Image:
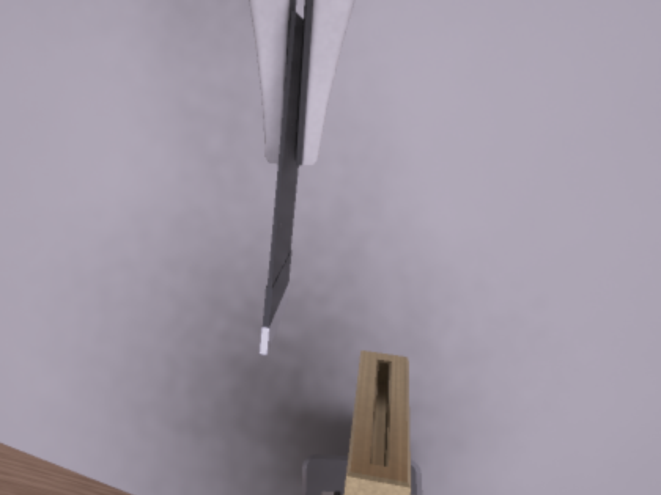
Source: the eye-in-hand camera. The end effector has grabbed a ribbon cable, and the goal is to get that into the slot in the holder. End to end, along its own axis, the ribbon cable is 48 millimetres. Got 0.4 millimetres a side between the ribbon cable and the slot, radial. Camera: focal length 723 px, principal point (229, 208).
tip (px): (274, 326)
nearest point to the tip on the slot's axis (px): (384, 389)
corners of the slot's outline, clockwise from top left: (378, 360), (389, 362), (386, 465), (372, 462)

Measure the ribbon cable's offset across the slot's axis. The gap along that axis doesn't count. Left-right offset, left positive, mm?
16.9 mm

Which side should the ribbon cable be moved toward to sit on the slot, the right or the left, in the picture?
right
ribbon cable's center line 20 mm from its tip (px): (285, 204)
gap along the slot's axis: 2.7 mm

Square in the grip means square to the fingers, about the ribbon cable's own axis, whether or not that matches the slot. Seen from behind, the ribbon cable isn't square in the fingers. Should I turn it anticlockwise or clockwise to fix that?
anticlockwise
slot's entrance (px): (382, 406)

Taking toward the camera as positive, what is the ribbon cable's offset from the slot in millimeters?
-15.2 mm

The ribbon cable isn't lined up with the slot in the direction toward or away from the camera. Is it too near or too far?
Too far
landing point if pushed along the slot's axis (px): (273, 341)
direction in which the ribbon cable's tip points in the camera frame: [-0.08, 0.98, 0.18]

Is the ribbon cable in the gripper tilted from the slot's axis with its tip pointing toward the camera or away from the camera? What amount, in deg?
toward, 8°

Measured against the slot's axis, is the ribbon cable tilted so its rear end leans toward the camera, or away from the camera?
away
